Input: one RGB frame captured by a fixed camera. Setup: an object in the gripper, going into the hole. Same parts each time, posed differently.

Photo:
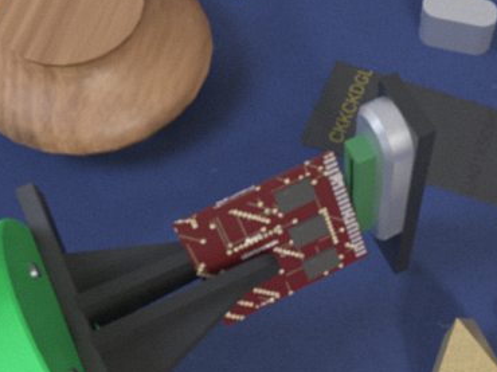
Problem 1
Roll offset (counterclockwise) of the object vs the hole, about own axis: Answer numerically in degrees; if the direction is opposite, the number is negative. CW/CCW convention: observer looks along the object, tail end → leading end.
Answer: 30
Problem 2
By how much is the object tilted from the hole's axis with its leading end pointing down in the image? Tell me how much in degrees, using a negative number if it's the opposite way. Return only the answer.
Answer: 0
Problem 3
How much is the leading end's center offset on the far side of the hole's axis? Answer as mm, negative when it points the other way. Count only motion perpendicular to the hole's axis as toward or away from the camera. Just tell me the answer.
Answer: 2.8
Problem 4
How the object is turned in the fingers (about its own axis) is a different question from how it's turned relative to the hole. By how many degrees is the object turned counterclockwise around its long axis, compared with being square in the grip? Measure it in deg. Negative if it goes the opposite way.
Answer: 30

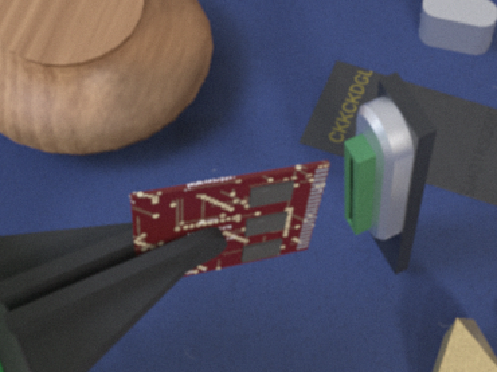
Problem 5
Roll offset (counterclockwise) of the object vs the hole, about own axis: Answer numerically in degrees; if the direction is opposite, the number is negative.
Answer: 5
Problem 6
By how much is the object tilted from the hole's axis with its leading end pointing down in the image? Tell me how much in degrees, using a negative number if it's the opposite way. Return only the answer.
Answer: 13
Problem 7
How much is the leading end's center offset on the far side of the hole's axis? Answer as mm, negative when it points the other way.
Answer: -13.8
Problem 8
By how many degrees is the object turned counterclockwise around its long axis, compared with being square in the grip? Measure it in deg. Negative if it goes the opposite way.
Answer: 4

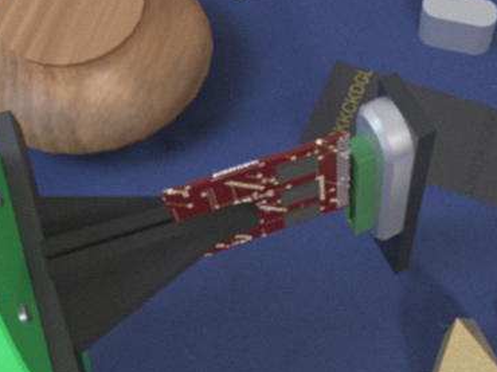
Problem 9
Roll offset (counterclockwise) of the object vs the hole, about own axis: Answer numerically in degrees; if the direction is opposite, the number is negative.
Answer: 0
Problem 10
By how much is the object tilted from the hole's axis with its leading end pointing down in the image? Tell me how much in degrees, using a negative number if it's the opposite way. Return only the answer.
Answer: 6
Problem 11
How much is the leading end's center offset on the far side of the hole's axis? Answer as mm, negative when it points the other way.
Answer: -13.6
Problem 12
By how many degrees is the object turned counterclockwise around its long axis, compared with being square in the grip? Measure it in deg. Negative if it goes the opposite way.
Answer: 0

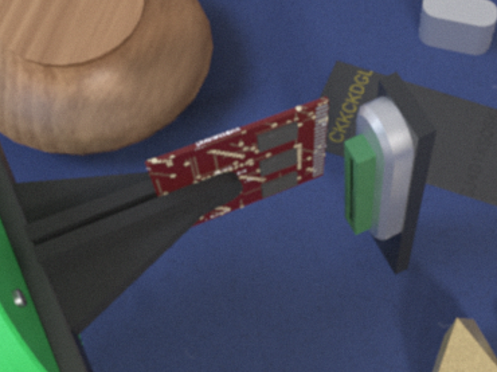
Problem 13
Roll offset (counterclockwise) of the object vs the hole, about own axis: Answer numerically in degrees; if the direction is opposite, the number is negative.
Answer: -2
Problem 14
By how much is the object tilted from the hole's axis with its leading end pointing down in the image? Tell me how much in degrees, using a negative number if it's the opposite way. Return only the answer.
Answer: 3
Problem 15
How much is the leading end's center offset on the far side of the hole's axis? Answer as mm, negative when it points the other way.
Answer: -7.1
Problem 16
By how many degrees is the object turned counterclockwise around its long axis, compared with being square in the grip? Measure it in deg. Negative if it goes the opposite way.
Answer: 0

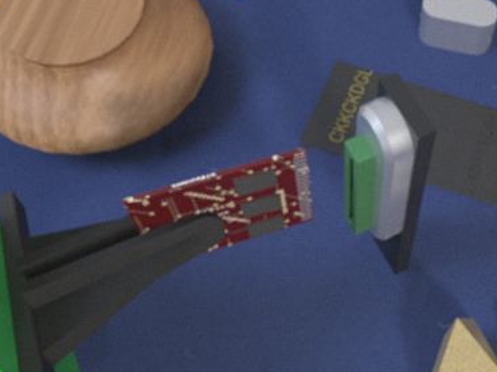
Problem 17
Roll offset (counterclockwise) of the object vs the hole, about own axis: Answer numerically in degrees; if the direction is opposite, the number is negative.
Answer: 1
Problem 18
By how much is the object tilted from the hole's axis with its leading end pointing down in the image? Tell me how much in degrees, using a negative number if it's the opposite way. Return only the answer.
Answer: 8
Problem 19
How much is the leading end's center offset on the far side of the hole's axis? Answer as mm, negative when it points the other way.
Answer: -1.0
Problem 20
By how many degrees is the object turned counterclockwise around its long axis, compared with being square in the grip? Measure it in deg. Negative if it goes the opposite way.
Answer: -23

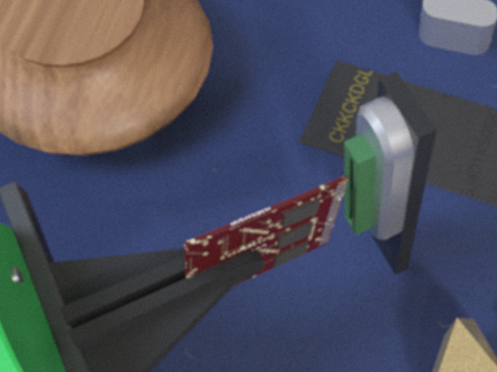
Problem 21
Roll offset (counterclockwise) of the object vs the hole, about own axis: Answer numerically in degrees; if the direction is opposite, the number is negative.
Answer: -2
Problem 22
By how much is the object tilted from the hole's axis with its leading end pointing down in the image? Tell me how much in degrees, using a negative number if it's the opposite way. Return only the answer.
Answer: 2
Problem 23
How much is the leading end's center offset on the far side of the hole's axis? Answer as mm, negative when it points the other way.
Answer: 6.7
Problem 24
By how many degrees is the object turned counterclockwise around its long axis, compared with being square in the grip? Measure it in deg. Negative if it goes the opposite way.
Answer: 0

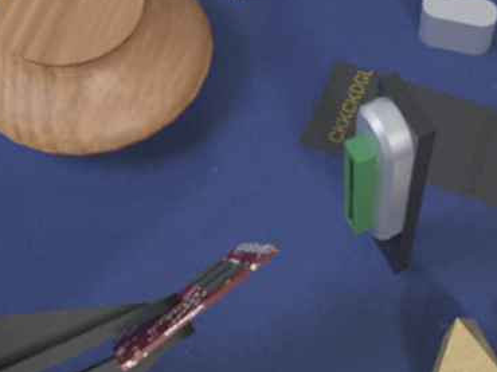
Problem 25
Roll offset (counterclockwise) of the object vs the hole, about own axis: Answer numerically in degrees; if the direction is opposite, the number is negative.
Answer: -32
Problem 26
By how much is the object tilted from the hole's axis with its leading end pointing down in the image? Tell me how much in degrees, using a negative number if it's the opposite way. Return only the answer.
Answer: -12
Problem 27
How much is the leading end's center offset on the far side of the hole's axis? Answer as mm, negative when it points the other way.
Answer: 1.9
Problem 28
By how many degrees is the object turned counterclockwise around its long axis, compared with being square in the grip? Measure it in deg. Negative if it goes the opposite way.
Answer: -6

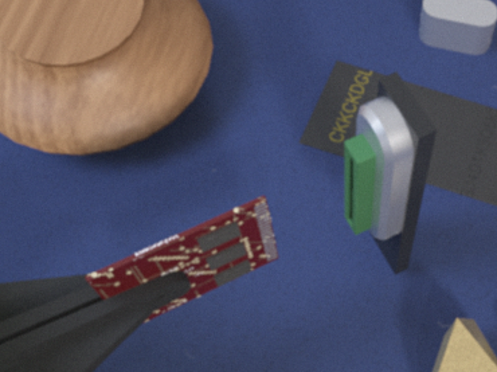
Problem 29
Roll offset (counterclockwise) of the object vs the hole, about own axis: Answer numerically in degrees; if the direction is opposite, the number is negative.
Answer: 0
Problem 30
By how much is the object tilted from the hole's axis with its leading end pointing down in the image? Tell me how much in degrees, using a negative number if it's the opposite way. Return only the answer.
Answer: 0
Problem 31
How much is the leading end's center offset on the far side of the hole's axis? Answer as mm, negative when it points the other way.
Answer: 0.0
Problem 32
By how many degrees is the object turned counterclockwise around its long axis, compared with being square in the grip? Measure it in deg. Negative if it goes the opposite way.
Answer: 0
